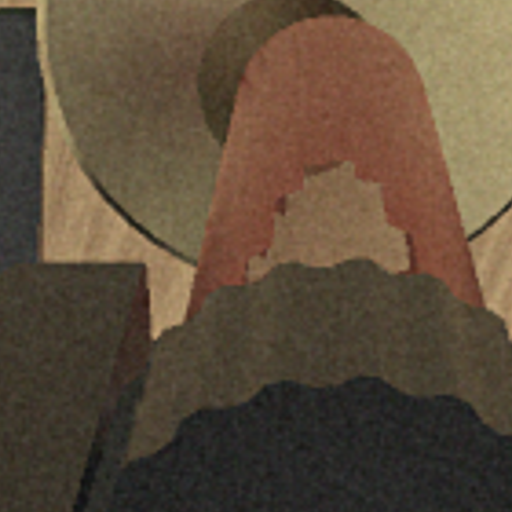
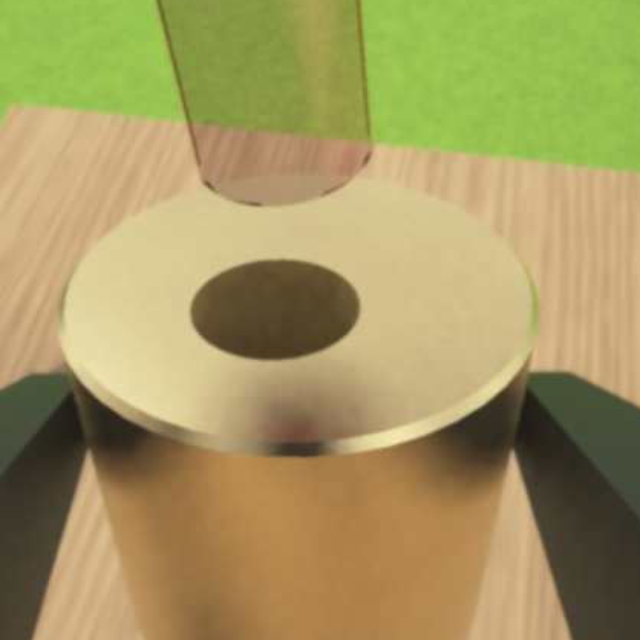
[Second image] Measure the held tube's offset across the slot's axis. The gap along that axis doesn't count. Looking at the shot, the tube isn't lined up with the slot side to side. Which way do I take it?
Left
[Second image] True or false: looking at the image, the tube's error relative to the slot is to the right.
True
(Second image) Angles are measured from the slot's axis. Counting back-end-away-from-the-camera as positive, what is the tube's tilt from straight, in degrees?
-3 degrees
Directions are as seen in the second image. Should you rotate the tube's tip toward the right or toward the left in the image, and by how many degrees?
Toward the left, 7°
